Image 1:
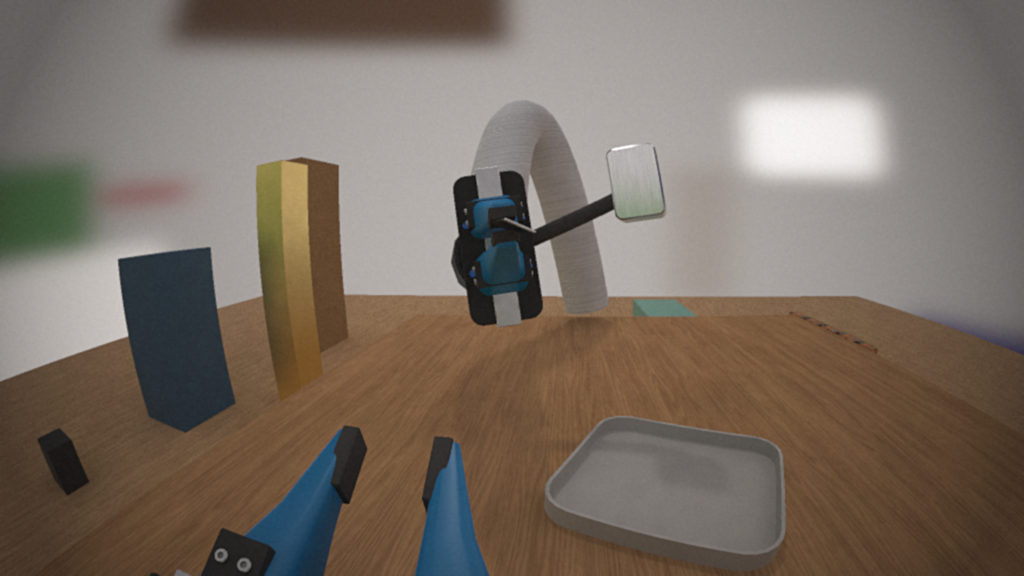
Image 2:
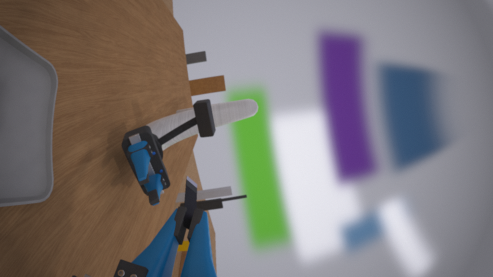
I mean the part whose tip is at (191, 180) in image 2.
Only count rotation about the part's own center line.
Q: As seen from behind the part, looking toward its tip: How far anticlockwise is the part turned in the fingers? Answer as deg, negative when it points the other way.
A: +29

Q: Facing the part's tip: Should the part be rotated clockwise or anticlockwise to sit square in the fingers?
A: Anticlockwise

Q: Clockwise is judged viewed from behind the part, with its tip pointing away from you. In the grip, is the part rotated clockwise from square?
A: No

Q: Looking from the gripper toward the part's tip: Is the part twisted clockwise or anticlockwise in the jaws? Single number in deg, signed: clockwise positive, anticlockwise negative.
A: -29
